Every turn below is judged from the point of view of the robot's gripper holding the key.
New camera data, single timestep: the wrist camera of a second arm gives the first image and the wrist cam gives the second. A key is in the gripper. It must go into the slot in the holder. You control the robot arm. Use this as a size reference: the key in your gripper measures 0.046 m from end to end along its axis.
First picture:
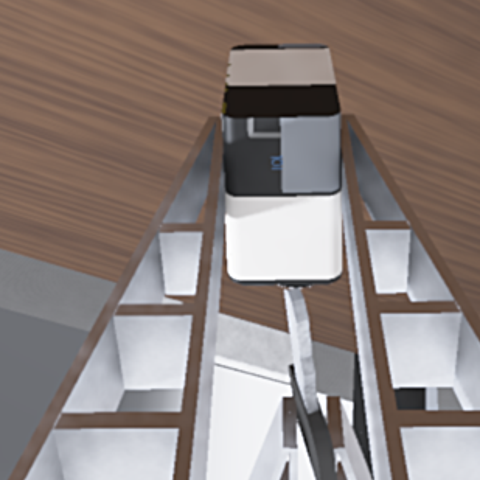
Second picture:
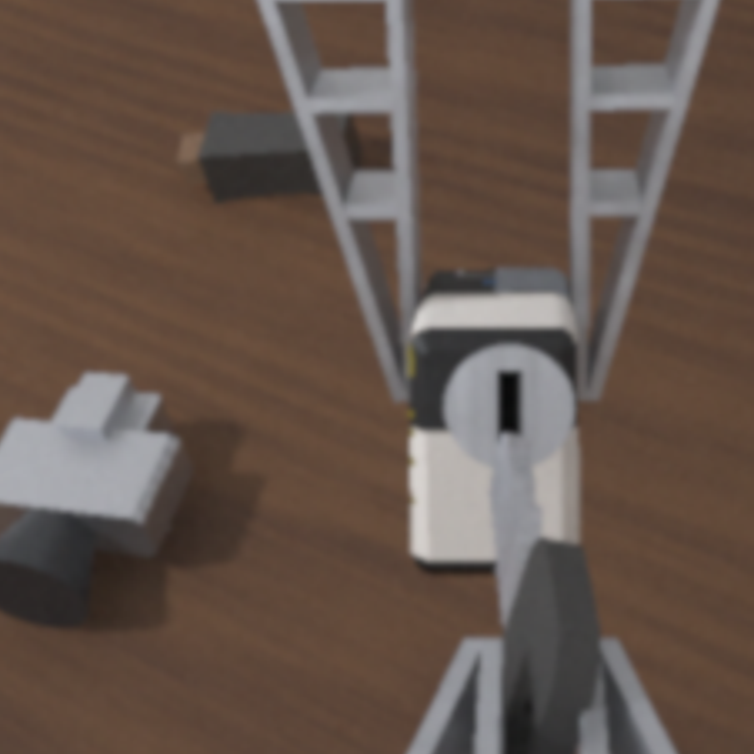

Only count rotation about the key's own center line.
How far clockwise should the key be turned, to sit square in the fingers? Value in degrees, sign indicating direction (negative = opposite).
-16
